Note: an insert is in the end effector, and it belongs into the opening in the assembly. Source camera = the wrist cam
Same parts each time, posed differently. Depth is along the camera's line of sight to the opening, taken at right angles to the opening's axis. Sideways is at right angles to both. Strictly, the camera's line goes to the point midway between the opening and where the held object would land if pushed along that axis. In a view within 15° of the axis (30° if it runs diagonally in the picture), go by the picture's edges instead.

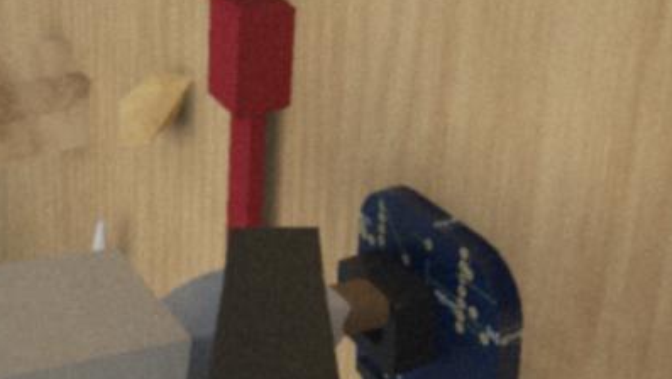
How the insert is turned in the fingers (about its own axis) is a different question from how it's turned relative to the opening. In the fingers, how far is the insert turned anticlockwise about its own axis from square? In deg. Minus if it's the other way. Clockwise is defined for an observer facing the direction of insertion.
0
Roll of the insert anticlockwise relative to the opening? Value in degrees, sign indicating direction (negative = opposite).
0
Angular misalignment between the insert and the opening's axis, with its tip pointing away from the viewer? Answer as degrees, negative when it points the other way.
5
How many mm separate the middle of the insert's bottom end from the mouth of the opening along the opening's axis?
1.0 mm

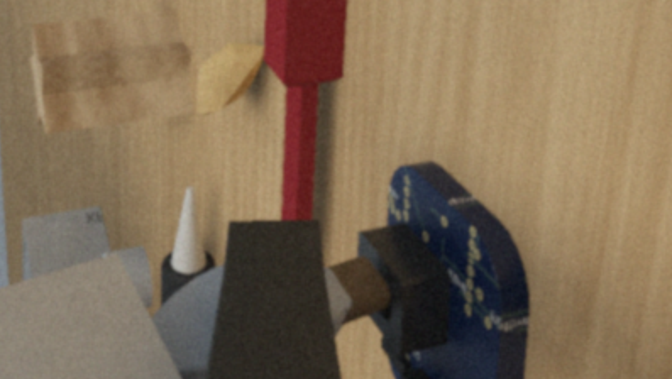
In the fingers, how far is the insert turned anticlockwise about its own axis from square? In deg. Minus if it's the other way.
-21
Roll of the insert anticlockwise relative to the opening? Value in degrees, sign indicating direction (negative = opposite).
-21
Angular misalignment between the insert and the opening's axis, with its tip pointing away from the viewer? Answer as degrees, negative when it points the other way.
9
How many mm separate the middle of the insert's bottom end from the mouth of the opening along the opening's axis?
0.9 mm

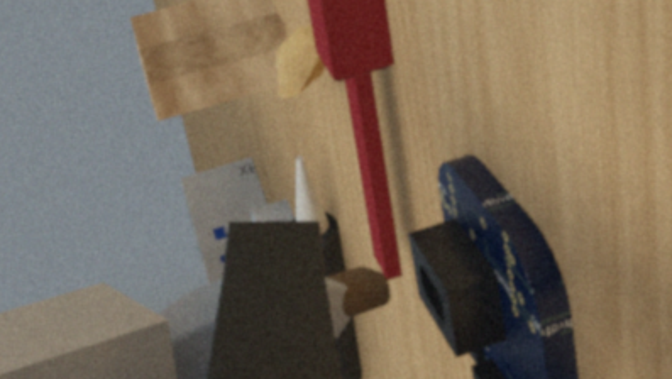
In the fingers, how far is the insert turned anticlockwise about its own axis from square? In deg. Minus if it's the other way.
18
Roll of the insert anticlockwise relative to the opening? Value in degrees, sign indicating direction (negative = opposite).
18
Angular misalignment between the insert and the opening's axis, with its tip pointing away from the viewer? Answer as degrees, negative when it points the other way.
20
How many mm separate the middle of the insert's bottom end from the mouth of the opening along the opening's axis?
7.1 mm

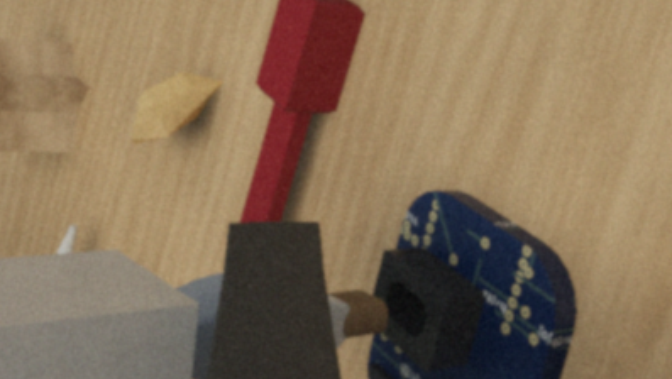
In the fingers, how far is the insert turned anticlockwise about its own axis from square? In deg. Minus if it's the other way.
11
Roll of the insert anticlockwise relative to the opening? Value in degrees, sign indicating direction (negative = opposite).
11
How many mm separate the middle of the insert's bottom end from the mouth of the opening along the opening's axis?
5.9 mm

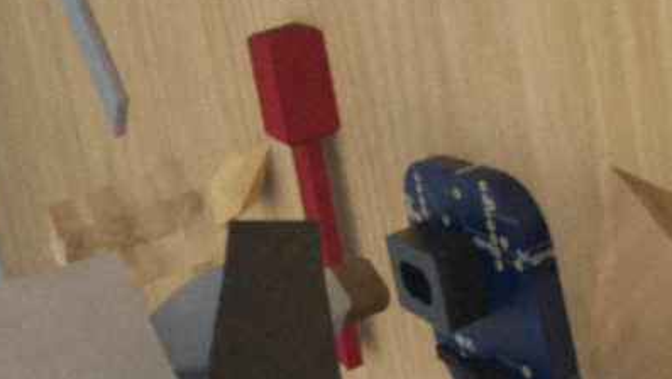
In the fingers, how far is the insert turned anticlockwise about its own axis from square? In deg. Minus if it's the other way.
-21
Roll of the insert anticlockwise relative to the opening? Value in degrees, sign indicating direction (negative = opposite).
-38
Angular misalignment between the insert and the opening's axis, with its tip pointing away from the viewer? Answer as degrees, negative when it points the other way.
8
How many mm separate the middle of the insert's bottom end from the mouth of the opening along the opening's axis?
8.2 mm
